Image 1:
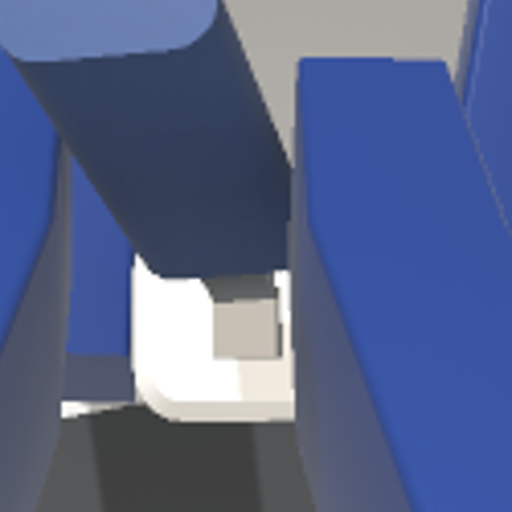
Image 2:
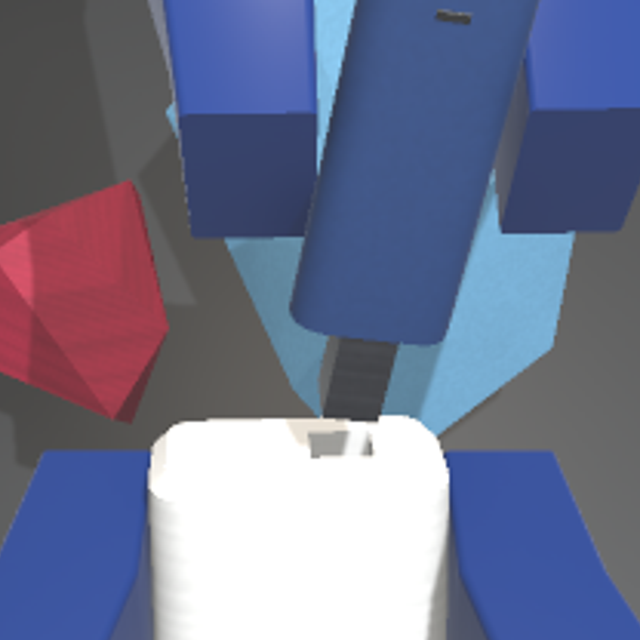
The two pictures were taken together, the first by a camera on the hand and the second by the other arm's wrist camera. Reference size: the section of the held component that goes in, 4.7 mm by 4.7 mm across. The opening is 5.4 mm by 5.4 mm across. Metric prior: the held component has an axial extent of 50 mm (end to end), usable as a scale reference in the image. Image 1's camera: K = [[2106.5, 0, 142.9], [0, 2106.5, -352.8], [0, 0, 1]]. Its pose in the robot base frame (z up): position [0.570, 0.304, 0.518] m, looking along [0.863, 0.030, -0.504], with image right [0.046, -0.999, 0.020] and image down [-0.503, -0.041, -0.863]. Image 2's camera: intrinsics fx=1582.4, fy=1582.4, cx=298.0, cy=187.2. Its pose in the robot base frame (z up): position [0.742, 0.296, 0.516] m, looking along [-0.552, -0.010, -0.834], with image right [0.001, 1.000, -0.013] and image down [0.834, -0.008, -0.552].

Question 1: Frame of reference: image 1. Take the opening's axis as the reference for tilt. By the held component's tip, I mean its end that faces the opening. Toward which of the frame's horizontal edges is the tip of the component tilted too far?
Toward the bottom edge
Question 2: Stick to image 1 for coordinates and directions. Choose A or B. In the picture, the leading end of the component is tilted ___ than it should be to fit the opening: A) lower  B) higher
A
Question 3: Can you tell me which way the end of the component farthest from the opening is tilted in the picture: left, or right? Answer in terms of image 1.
Left
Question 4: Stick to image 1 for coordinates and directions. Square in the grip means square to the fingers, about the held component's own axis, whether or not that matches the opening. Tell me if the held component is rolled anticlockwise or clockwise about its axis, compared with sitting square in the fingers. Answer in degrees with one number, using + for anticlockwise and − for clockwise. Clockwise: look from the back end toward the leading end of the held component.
2
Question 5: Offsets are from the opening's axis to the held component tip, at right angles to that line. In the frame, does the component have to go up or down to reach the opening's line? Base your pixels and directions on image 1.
It has to go down in the frame.
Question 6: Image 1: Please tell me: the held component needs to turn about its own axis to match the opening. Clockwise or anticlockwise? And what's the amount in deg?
Clockwise, 2°
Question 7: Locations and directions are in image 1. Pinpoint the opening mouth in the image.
(246, 322)
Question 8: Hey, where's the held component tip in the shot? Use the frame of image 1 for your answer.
(244, 270)
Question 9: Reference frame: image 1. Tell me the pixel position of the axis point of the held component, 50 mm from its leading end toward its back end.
(106, 9)
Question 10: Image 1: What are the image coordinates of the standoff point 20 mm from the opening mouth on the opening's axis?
(255, 321)
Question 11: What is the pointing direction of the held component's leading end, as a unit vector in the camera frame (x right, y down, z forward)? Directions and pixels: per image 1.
[0.20, 0.54, 0.82]
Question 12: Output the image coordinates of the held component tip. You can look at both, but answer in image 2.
(347, 403)
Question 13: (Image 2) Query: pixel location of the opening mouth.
(340, 443)
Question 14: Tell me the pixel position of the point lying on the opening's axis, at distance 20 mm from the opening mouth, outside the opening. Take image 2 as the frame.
(339, 219)
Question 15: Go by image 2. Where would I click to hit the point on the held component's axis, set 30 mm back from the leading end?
(427, 81)
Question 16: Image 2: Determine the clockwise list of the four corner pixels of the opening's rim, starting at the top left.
(307, 432), (369, 430), (374, 456), (310, 457)
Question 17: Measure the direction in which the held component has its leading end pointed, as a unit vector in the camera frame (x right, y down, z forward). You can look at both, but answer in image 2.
[-0.18, 0.86, 0.49]
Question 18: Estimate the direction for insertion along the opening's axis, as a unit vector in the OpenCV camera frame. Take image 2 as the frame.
[0.01, 0.97, 0.25]
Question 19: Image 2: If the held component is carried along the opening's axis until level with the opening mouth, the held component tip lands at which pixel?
(347, 462)
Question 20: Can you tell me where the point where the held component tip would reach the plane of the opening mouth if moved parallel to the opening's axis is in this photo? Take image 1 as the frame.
(242, 272)
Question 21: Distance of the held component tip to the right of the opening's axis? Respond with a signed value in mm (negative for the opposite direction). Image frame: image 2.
1
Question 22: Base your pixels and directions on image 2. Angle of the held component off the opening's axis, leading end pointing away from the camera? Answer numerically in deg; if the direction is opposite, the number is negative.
15
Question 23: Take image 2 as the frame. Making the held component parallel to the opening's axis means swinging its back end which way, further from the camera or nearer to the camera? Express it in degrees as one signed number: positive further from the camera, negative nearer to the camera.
15
